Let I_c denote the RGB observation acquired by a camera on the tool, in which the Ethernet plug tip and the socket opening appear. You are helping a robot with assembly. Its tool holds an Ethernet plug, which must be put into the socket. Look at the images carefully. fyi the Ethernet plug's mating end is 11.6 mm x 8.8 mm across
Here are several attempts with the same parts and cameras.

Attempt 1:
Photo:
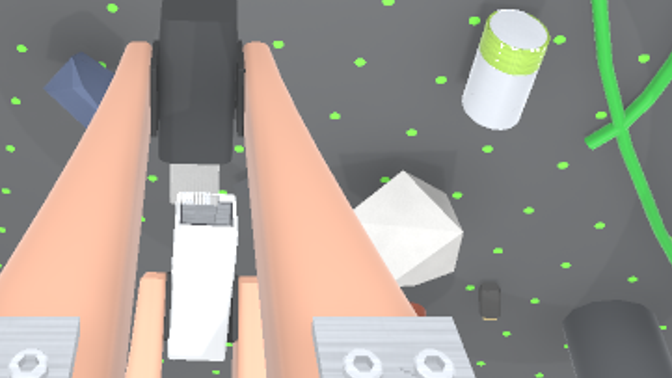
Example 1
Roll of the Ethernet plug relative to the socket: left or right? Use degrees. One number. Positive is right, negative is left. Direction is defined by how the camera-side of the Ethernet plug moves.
-1
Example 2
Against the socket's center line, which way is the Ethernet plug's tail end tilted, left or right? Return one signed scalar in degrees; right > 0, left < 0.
-2

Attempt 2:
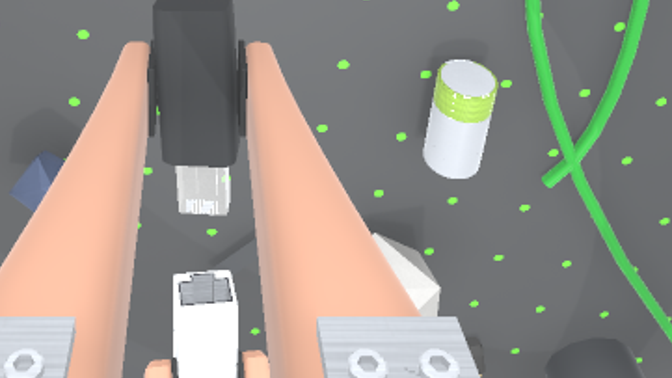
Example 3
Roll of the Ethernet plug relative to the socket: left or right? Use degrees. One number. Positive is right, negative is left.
-16
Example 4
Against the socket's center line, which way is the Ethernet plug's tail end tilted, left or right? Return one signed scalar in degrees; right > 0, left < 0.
-3
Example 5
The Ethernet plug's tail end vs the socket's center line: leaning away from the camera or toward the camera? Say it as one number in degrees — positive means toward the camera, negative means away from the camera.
-1

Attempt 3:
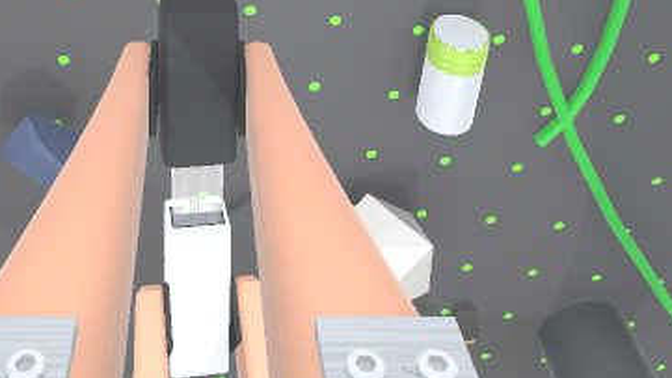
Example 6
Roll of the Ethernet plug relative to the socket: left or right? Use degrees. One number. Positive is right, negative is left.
0
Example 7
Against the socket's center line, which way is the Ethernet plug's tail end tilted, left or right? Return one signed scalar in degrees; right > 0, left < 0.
0
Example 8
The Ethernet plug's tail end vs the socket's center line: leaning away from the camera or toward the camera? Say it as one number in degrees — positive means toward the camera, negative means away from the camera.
0

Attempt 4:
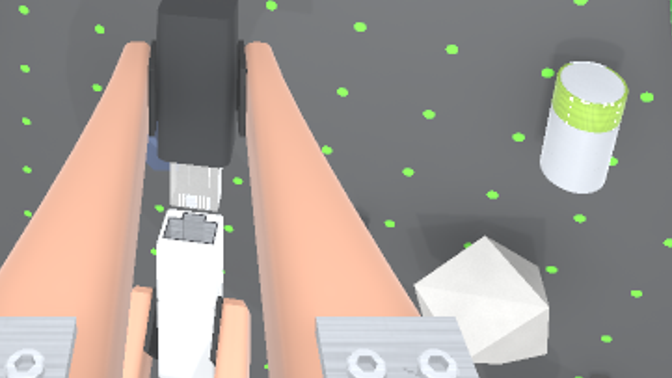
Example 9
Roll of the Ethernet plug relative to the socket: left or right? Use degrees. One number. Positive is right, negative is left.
0
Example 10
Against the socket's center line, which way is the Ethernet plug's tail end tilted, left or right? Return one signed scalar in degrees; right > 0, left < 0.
1
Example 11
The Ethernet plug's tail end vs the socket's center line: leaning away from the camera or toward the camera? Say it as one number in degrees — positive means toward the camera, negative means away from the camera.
2

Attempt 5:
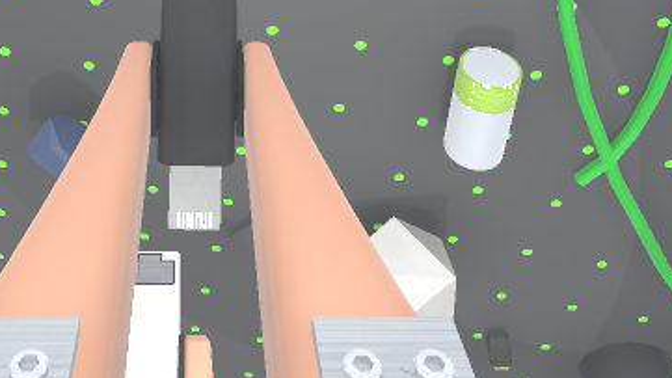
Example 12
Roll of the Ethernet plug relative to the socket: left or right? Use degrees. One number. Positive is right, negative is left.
0
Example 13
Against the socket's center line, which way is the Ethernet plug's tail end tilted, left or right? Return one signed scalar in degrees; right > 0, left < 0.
2
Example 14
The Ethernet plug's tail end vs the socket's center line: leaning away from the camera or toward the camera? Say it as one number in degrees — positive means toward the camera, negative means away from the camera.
-22

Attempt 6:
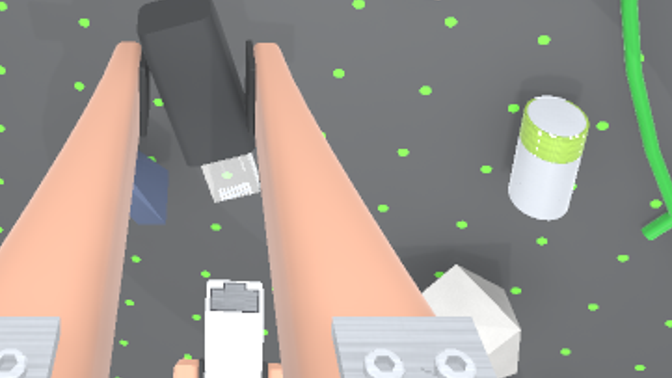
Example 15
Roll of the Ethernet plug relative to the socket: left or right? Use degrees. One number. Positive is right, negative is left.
3
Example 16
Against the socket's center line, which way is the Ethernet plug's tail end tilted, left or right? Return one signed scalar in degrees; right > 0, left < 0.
-16
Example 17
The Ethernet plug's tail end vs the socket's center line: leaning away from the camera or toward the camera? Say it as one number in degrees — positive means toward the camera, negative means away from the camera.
9

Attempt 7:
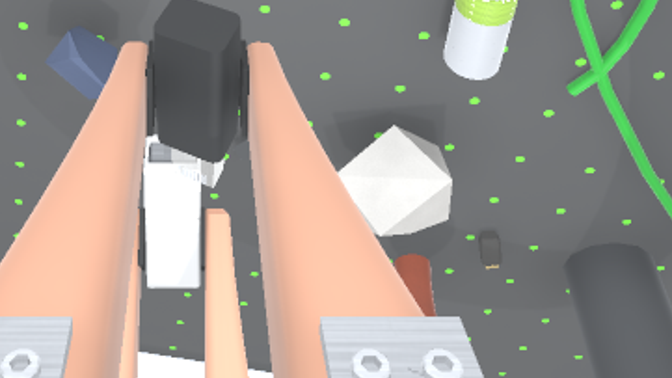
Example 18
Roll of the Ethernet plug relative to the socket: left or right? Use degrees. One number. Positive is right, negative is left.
-25
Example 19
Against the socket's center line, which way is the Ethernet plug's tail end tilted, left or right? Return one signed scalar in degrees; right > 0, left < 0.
-1
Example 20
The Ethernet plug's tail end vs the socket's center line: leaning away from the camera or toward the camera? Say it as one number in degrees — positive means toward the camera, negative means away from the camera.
14

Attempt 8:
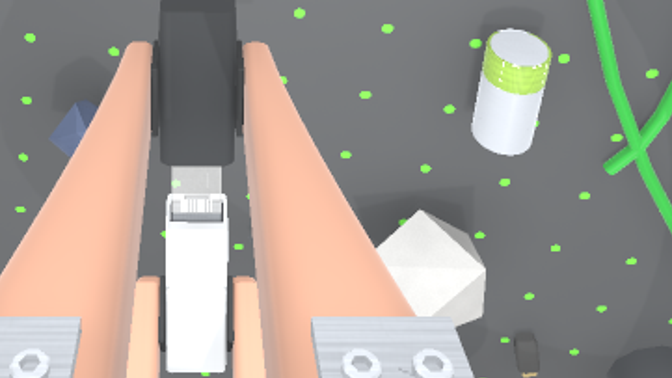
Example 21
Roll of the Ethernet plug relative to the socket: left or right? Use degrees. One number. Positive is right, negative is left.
0
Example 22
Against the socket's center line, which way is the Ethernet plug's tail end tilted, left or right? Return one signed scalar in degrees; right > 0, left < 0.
0
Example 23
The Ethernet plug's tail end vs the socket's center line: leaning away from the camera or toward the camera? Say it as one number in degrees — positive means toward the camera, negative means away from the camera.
0
